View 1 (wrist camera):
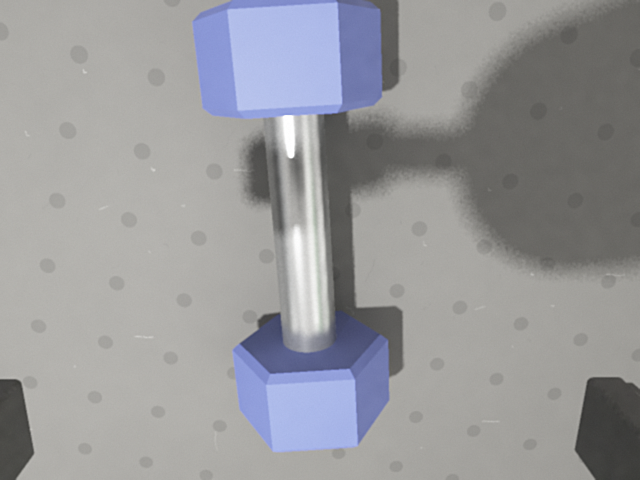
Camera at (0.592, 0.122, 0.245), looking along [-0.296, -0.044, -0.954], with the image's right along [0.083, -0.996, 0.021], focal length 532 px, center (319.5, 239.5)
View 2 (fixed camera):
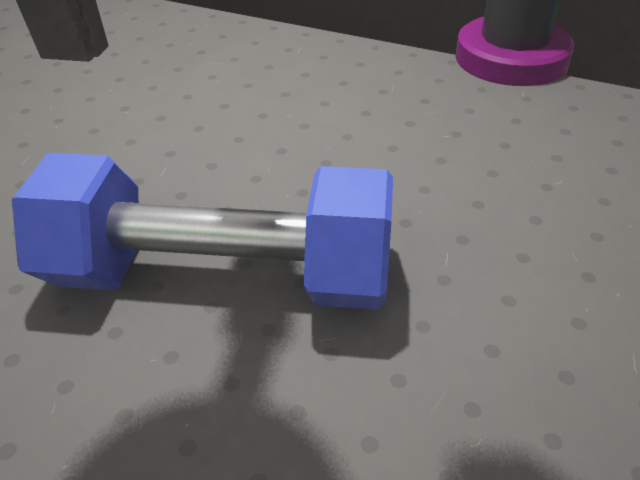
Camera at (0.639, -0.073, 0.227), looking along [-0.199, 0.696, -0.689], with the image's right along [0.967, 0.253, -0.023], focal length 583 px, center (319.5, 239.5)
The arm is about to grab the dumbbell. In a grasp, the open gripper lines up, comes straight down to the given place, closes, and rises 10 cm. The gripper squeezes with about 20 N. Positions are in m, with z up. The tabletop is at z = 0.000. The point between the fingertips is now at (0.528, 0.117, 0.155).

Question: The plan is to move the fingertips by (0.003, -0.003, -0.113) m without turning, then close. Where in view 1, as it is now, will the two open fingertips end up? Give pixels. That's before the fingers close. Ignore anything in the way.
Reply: (177, 236) and (450, 237)

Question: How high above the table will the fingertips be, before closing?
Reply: 0.042 m

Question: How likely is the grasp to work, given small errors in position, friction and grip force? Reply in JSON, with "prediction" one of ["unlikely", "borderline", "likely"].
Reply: {"prediction": "unlikely"}

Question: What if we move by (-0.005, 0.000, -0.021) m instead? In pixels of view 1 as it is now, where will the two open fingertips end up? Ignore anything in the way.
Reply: (76, 381) and (531, 379)

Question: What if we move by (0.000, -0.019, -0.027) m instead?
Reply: (161, 354) and (600, 353)

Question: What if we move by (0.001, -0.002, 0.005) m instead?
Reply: (25, 430) and (603, 427)

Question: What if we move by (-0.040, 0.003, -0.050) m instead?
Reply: (110, 429) and (462, 427)
